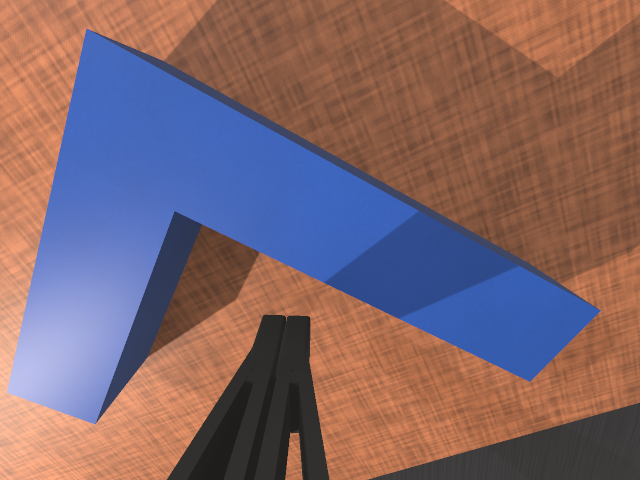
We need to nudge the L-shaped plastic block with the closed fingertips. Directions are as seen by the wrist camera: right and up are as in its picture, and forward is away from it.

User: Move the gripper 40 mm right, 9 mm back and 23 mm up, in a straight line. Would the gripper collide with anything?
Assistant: Yes.

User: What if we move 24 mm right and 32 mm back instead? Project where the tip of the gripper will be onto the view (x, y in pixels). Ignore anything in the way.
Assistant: (386, 384)

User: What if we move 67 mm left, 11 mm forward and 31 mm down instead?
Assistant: (96, 414)
